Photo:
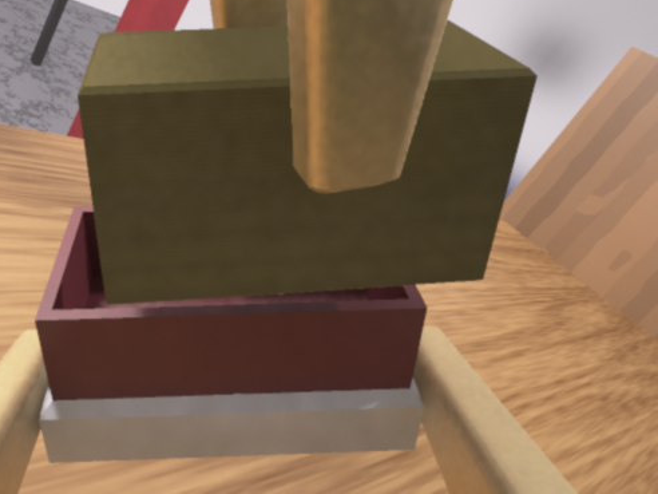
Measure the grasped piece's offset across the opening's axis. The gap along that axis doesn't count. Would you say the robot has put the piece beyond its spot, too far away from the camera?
No
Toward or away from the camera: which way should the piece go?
Away from the camera
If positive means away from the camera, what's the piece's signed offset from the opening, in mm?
-8.9 mm
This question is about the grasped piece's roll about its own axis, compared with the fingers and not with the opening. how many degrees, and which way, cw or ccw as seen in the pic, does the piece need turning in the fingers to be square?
10° ccw
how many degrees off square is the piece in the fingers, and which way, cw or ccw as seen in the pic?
10° cw
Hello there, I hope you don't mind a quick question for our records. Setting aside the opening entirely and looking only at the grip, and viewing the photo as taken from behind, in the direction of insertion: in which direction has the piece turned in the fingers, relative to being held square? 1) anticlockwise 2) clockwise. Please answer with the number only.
2
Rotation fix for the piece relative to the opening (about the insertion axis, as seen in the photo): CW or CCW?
CW
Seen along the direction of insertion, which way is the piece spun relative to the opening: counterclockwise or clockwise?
It's spun counterclockwise.
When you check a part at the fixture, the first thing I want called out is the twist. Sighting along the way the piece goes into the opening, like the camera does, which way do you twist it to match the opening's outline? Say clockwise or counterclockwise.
clockwise
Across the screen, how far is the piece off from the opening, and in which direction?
6.5 mm to the right
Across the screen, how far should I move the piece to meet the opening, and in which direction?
6.5 mm to the left
